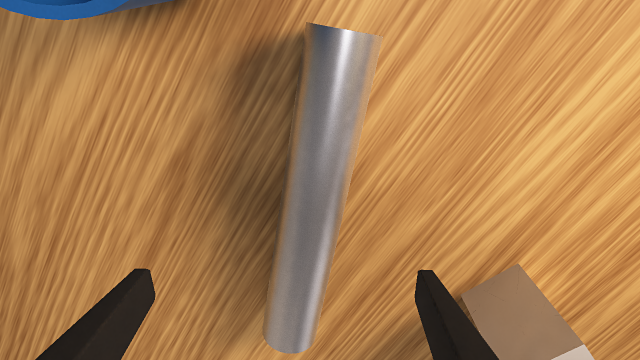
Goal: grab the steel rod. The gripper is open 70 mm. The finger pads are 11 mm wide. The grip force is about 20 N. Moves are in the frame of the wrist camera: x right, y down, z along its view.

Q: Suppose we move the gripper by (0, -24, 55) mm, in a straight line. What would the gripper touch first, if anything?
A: Nothing

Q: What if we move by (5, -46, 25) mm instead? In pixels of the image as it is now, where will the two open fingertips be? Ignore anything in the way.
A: (202, 125) and (410, 125)

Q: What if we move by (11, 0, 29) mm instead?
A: (224, 258) and (425, 259)

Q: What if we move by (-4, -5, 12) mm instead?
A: (156, 256) and (390, 257)
